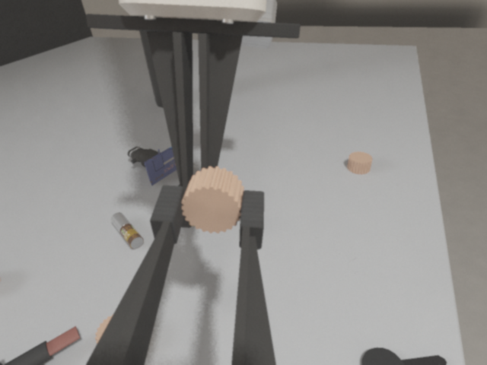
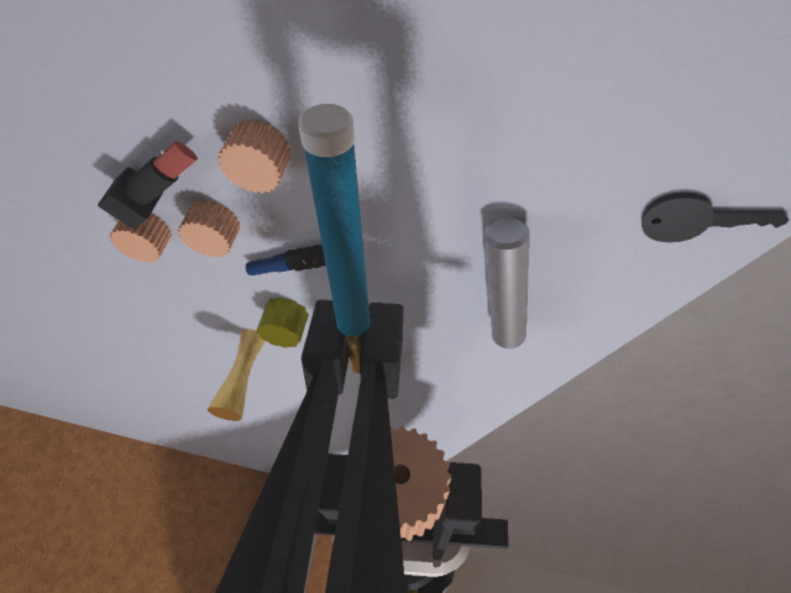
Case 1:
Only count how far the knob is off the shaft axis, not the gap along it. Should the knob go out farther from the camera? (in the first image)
Yes
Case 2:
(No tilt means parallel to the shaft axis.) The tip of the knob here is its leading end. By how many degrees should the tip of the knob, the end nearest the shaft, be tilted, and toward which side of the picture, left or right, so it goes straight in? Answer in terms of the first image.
2.1° to the left
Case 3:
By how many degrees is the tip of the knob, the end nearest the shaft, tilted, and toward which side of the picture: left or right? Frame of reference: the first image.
2.1° to the right
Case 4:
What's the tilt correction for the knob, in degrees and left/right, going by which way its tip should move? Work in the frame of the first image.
2.1° left
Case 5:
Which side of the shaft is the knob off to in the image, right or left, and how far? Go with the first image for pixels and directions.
Right, 7.9 mm
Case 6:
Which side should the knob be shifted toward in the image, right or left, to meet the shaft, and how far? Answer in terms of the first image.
Left, 7.9 mm
